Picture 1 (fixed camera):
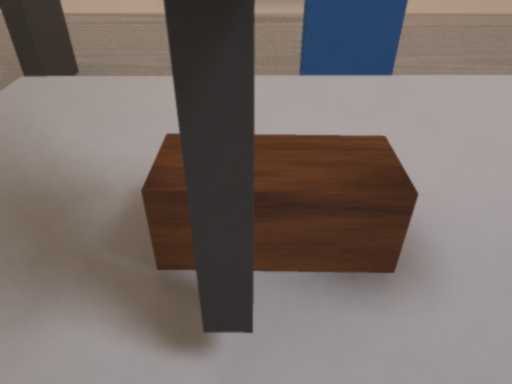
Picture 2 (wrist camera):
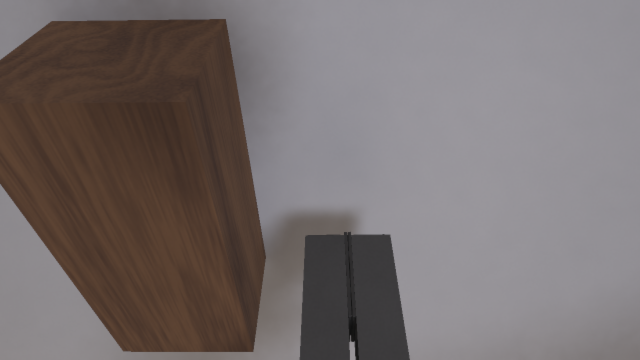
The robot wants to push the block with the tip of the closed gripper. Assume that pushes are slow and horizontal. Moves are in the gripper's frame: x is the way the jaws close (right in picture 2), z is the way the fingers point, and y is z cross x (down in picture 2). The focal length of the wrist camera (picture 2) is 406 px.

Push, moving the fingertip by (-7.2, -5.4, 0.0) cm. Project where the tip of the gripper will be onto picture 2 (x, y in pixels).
(67, 111)

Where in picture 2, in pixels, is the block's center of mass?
(166, 210)

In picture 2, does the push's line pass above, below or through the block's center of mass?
Above it

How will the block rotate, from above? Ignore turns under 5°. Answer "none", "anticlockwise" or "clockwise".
anticlockwise

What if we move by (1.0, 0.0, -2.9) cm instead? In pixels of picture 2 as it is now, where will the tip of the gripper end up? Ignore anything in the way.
(387, 325)

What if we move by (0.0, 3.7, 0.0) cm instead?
(345, 304)

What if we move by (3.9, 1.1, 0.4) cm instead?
(453, 256)

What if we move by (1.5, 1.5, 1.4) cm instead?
(382, 241)
